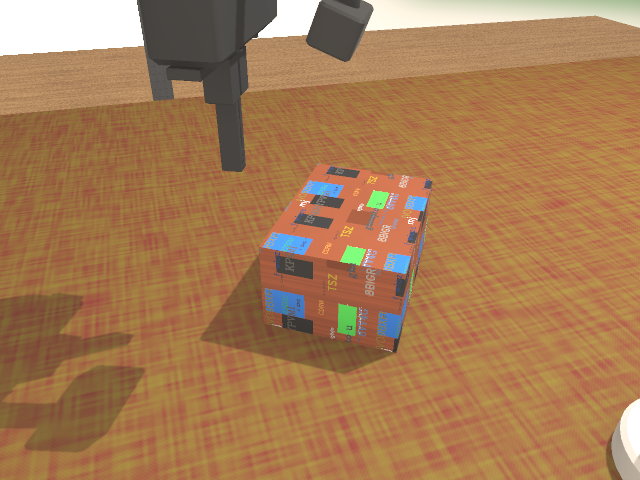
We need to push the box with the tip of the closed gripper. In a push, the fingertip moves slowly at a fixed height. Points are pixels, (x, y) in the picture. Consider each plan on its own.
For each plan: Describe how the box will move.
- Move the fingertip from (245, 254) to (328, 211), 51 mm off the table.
It slides, and turns clockwise by about 15° (seen from above).
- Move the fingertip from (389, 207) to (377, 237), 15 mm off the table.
It slides along with almost no turn.
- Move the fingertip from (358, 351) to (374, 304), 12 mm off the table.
It slides, and turns counterclockwise by about 15° (seen from above).
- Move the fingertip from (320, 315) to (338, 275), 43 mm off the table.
It slides along with almost no turn.
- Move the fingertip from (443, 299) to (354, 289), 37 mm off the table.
It slides, and turns clockwise by about 25° (seen from above).
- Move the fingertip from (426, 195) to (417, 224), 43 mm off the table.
It slides, and turns clockwise by about 10° (seen from above).
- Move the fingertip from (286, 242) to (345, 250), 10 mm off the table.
It slides, and turns clockwise by about 15° (seen from above).
